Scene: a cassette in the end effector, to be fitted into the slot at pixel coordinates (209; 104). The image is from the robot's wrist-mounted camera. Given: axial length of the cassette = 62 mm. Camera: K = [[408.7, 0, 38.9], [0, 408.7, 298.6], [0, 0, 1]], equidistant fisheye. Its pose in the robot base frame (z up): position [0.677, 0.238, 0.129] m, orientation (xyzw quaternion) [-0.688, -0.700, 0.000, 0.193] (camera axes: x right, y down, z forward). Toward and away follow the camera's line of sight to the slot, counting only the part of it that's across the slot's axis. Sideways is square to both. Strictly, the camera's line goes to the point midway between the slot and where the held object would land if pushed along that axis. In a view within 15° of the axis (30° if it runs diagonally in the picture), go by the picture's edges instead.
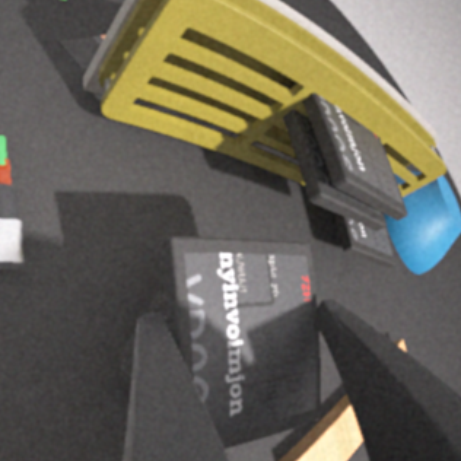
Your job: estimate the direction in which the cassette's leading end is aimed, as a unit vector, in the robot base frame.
[-0.98, -0.09, 0.16]
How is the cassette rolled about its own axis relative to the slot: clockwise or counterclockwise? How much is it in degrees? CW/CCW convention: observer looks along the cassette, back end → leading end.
4.1 degrees counterclockwise
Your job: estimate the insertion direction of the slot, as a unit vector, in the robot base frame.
[-1.00, 0.05, 0.00]
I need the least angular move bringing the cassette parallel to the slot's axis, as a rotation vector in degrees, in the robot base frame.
[0, -9, -8]
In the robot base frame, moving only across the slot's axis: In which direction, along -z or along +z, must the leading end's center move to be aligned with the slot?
-z
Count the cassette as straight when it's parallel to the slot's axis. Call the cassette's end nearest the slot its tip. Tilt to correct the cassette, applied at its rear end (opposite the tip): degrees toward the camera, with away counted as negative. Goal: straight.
12.0°
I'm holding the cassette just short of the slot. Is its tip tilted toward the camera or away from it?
Toward the camera.
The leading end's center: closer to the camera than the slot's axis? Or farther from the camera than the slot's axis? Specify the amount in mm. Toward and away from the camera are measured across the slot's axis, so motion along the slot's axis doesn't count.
13.1 mm closer
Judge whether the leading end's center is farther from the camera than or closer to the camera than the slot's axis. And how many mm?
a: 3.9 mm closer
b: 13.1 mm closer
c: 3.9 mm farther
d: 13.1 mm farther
b
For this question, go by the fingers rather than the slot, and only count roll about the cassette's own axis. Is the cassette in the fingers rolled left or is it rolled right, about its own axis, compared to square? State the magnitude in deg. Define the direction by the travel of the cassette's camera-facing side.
12.1 degrees right
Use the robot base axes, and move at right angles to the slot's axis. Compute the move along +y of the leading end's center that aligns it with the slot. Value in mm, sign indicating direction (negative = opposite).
8.4
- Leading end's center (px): (243, 240)
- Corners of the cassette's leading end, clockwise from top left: (162, 240), (171, 235), (306, 242), (296, 245)
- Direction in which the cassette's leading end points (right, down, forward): [-0.06, -0.99, 0.09]
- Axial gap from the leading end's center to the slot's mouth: 69.2 mm
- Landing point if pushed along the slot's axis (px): (206, 83)
